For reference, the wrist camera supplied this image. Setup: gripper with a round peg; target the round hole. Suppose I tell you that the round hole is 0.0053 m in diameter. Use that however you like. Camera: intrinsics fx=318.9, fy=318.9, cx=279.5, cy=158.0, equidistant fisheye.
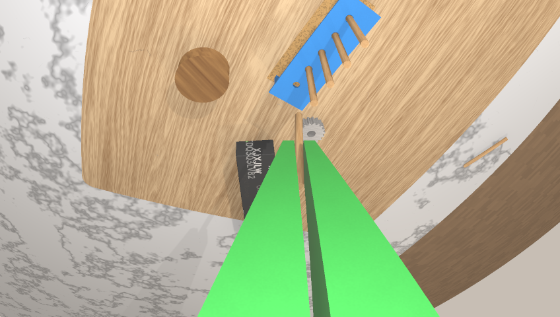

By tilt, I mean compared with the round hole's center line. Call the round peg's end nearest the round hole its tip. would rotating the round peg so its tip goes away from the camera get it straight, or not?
no

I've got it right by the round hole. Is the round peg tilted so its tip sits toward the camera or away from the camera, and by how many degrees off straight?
Tip away from the camera, 6°

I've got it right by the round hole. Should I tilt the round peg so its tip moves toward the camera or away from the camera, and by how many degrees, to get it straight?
Tip toward the camera, 6°

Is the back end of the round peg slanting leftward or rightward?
It slants leftward.

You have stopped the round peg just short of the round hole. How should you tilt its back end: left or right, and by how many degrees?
Right, 2°

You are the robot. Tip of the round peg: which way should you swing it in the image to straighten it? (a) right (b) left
b
